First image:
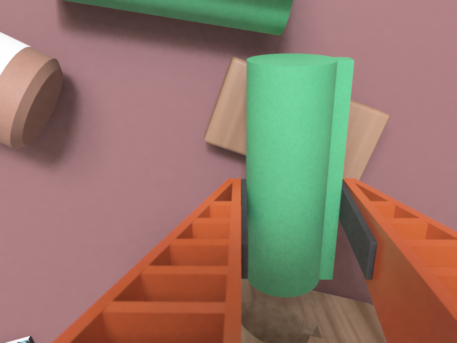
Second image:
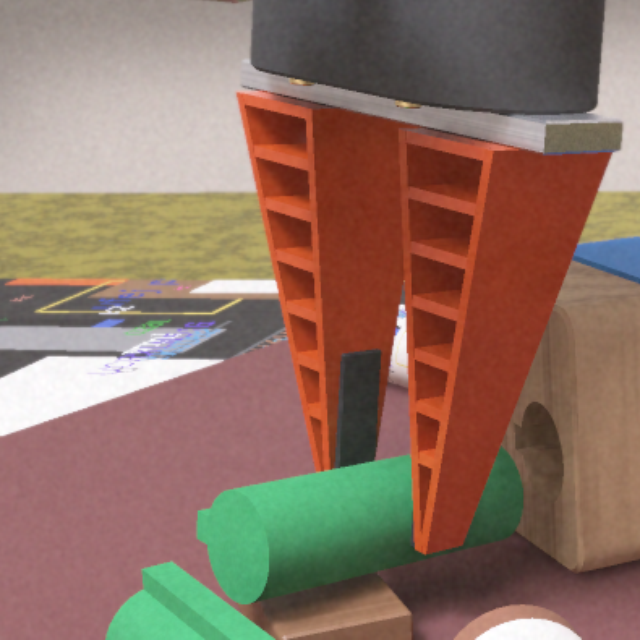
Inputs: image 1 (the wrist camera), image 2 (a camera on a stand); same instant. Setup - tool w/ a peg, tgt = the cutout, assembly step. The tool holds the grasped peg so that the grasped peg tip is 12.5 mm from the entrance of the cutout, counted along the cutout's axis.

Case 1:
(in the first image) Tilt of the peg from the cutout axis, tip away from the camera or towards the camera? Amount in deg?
Away, 11 degrees

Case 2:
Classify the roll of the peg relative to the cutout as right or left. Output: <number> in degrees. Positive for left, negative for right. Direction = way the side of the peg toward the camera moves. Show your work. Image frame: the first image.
Across its tip, its midline runs from [240, 273] to [324, 273]
Matched to the cutout, that would run from [240, 274] to [324, 271]
So it's rolled about 4° left
Final answer: 4

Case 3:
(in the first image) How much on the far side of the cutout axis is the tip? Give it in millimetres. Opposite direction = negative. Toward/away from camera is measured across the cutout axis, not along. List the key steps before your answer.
The first image: tip at [282, 273], cutout at [273, 321]
The second image: tip at [490, 490], cutout at [541, 452]
Let g be the gap along the axis, d the offset away from the first image's camera, and s the offset to the right in the first image
s ≈ -2.5 mm
In the first image it looks 13.5 mm out along the axis: 0.84 g + 0.54 d + 0.01 s = 13.5
In the second image it looks 5.9 mm across the axis (down is positive): 0.77 d - 0.63 s = 5.9
Solving: g = 12.5 mm, d = 5.6 mm
Final answer: 5.6
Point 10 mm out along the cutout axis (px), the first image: [284, 292]
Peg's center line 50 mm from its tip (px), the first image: [289, 107]
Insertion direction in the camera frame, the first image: [-0.28, 0.92, 0.28]
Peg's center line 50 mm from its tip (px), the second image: [290, 535]
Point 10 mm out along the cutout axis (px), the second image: [499, 460]
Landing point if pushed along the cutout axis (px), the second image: [543, 479]
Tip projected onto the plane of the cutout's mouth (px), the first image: [269, 308]

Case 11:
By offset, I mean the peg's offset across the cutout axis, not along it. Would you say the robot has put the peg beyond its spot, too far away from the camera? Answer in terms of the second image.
Yes

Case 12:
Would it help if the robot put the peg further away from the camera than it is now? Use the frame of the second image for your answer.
No
